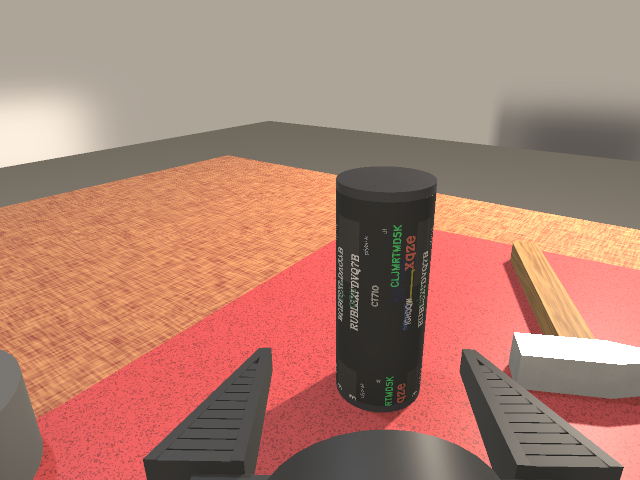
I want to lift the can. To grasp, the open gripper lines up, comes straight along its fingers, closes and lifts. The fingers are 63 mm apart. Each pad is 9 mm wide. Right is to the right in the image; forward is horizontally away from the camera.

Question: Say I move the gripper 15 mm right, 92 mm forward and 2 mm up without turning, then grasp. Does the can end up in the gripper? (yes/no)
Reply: no
